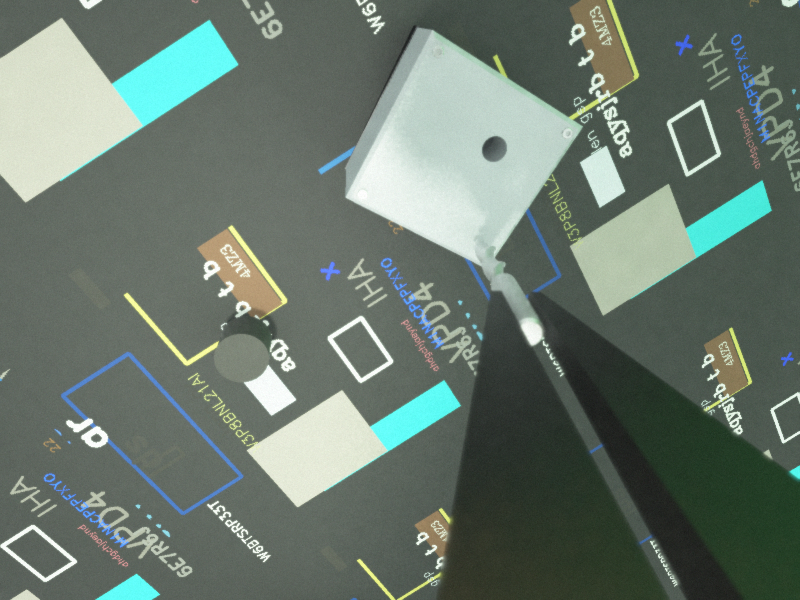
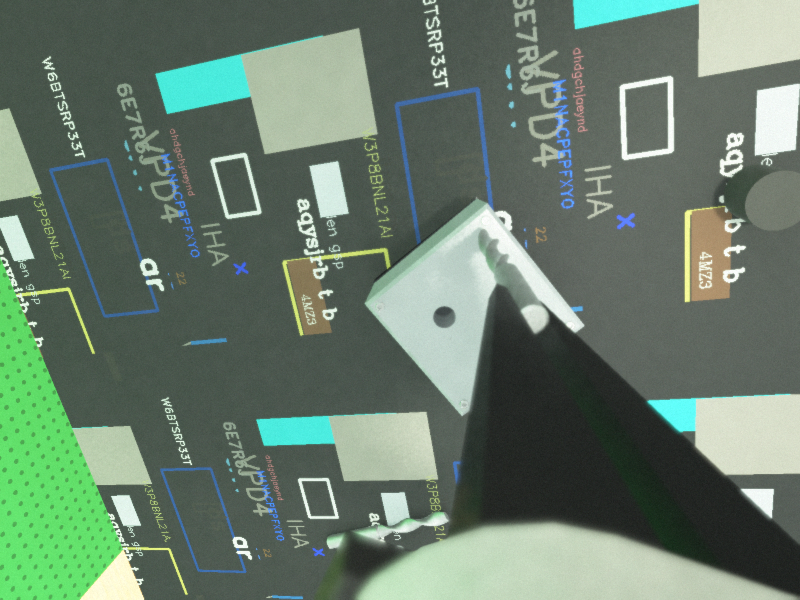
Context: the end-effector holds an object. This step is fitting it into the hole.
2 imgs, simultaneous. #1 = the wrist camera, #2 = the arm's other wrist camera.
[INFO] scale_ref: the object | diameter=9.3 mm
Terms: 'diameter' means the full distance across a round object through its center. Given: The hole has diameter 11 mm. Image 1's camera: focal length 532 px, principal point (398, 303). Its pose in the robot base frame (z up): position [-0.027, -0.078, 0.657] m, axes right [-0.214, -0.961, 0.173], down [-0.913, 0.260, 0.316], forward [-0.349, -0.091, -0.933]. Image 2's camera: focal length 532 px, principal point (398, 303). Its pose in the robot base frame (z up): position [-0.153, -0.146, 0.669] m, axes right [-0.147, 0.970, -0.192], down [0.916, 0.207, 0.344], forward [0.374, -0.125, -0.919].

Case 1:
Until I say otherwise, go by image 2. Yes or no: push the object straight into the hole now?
No. Tilt the object's tail end 2° left and 8° up in the image, pivoting on its leading end. Move the object 18 mm left and 39 mm down in the image. Then guide it straight in.
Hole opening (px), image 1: (494, 149)
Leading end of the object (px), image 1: (483, 246)
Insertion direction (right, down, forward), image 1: [-0.08, -0.47, 0.88]
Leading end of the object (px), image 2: (485, 237)
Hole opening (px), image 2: (444, 317)
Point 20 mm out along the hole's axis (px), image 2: (446, 328)
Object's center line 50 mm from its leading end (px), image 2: (505, 272)
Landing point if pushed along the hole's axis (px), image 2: (484, 236)
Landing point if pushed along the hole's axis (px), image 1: (480, 242)
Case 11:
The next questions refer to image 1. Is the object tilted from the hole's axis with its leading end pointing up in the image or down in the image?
Down
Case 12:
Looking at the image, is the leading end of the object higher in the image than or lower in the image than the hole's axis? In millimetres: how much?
Lower, 42 mm
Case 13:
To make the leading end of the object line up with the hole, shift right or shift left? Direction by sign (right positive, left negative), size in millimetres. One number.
3
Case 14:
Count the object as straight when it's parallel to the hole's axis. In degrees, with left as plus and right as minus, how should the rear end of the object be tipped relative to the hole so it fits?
-5°
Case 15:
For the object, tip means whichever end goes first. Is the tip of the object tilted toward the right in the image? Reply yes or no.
yes
